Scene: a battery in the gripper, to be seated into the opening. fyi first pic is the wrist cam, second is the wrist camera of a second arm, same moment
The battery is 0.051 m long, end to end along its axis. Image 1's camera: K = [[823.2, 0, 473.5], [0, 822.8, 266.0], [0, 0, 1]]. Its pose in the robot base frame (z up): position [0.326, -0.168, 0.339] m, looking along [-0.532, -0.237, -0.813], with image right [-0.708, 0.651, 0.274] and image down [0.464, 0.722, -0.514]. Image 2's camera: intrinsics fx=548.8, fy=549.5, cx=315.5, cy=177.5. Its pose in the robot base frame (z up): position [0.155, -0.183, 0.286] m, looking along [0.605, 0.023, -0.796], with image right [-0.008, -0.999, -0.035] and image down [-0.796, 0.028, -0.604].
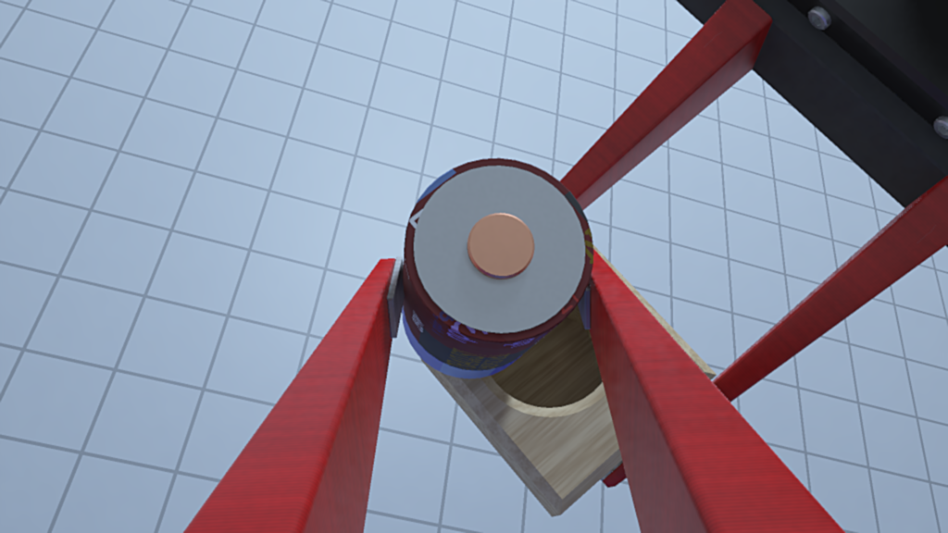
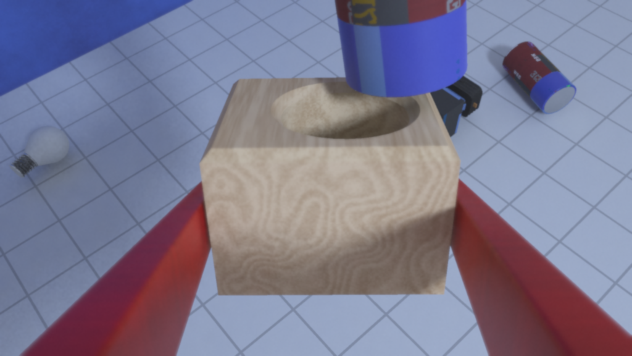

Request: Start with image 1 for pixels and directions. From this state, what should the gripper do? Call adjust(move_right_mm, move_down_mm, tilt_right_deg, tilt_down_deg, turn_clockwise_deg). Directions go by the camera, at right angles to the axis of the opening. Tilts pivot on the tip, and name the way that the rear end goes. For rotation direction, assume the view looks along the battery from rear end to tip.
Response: adjust(15.5, 4.5, -7, -4, 0)
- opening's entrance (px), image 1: (548, 338)
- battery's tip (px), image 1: (468, 311)
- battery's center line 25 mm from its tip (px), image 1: (481, 285)
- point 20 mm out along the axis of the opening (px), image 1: (554, 313)
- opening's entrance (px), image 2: (345, 107)
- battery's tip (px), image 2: (405, 72)
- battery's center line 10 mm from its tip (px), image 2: (401, 27)
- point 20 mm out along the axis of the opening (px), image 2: (345, 8)
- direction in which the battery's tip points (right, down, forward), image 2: [0.16, 0.83, 0.53]
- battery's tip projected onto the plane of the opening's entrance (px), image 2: (404, 90)
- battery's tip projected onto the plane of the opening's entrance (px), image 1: (469, 316)
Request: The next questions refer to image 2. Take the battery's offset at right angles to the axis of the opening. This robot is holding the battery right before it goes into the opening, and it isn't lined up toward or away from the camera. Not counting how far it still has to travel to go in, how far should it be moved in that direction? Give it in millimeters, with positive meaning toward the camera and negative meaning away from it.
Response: +10.2 mm
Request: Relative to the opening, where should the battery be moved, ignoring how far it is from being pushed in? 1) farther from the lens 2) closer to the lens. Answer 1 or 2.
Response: 2
